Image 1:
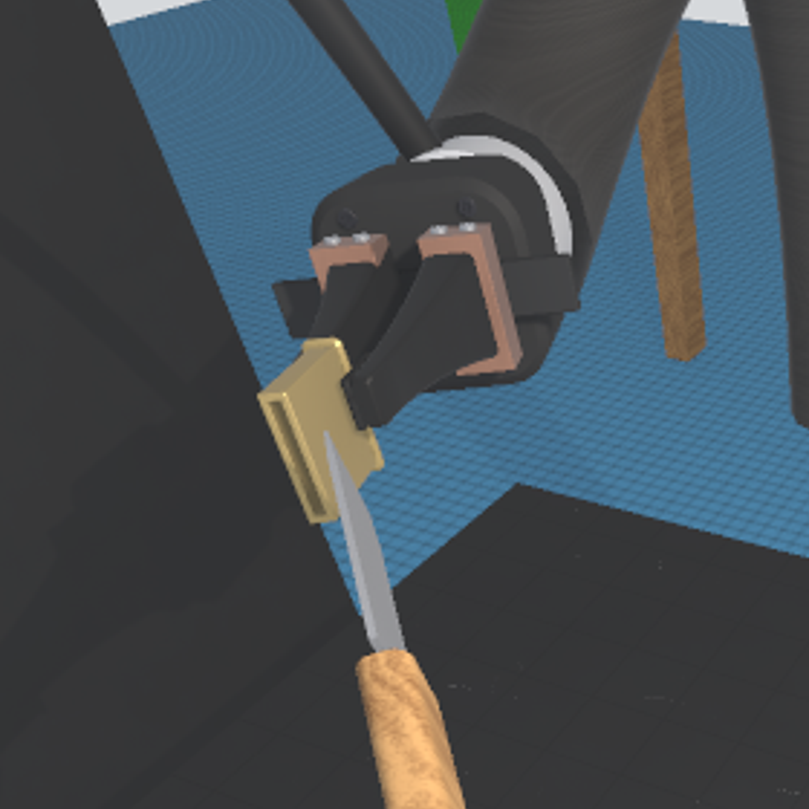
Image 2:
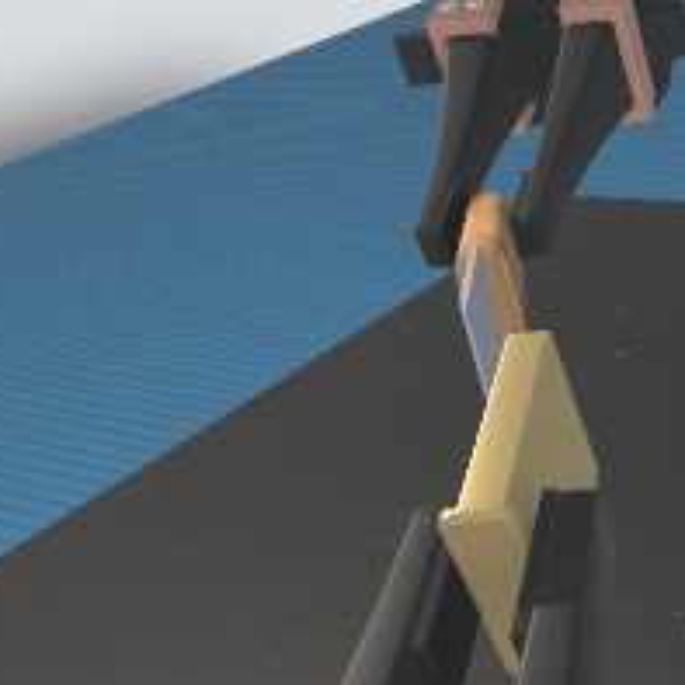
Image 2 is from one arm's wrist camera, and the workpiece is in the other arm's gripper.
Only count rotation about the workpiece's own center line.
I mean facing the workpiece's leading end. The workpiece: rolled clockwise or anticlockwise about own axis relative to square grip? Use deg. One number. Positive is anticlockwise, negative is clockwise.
3.0

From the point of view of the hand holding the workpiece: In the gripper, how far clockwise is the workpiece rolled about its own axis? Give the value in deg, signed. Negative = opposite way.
3.0
